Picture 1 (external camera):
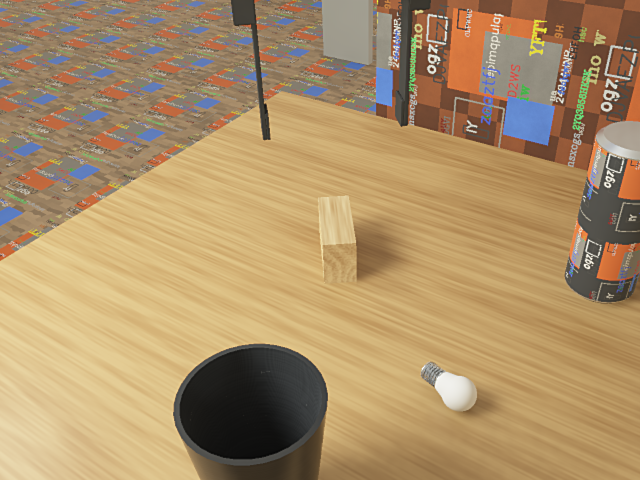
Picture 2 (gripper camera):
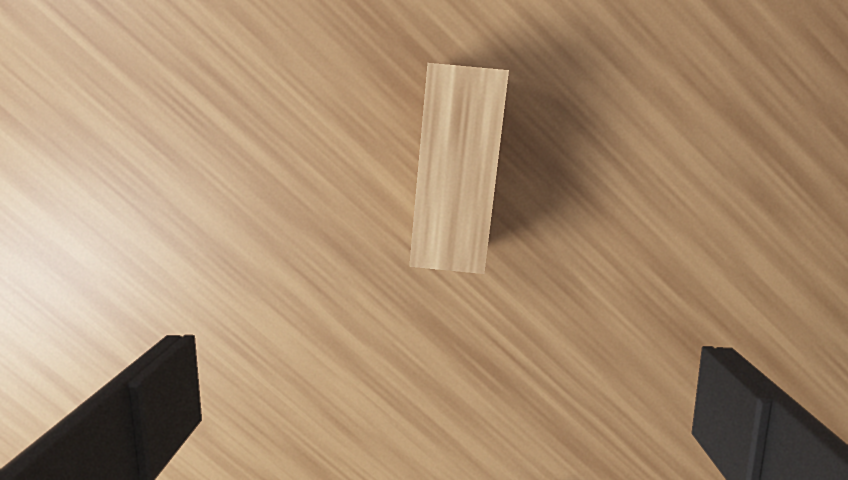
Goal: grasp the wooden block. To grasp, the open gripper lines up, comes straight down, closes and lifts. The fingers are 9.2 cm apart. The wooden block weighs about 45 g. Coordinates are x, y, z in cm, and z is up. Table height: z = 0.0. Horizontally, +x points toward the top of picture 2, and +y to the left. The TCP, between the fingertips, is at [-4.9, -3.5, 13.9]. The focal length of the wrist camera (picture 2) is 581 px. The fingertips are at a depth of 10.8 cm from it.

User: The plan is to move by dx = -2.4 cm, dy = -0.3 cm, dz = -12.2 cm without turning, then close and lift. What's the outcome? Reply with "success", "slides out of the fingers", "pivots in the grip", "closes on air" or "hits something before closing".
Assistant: closes on air

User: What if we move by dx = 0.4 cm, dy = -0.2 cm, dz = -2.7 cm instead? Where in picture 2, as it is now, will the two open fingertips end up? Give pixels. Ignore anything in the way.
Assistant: [257, 310] and [658, 318]

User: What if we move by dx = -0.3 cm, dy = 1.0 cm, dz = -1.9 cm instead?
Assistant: [190, 352] and [608, 362]

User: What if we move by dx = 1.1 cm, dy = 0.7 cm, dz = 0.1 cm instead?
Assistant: [155, 326] and [665, 337]

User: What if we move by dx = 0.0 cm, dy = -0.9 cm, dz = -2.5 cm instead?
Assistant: [284, 330] and [692, 338]
